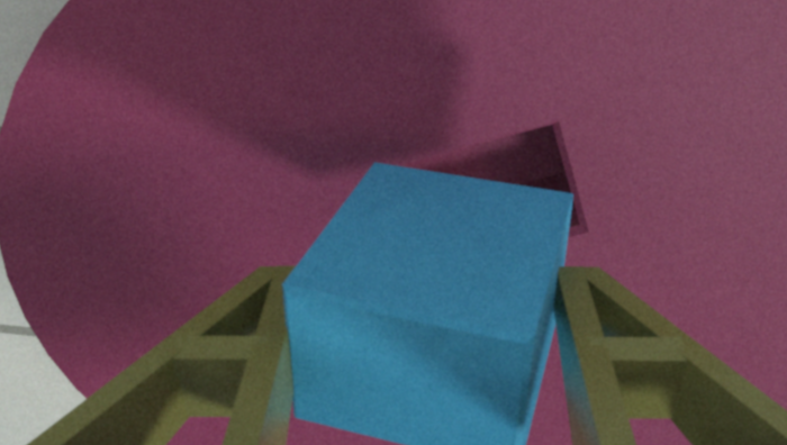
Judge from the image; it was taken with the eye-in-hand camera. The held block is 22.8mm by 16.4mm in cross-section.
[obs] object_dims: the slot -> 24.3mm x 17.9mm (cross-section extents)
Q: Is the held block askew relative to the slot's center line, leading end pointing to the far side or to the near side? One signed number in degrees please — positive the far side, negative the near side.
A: 10
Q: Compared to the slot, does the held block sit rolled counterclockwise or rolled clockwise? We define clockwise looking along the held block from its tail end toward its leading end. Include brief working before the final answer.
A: Across its leading end, its midline runs from [381, 220] to [561, 252]
Matched to the slot, that would run from [386, 244] to [559, 227]
So it's rolled about 18° clockwise
Answer: clockwise
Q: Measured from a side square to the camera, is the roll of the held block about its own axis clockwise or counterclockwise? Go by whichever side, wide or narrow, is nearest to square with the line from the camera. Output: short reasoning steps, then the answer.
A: Across its leading end, its midline runs from [381, 220] to [561, 252]
Square to the camera, that would run from [385, 197] to [553, 275]
So it's rolled about 18° counterclockwise
Answer: counterclockwise
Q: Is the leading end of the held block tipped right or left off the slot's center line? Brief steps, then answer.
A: Leading end at [468, 236]
20 mm back along its center line: [419, 345]
If it were straight, that would be at [479, 372]
The difference has a component of 56.9 px left
At about 10.31 px/mm, that's 56.9 / 10.31 = 5.5 mm
Its tail end leans asin(5.5 / 20) = 16° that way, so its leading end points right
Answer: right
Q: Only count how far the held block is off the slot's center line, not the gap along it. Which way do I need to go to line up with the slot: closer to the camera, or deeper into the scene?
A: Deeper into the scene.
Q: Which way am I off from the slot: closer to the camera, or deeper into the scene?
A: Closer to the camera.
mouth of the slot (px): [480, 203]
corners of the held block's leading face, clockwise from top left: [381, 165], [568, 194], [554, 305], [382, 272]
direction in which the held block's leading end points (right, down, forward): [0.29, -0.47, 0.83]
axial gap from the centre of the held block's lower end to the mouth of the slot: 14.7 mm
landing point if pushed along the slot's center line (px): [463, 162]
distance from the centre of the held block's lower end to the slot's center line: 7.5 mm
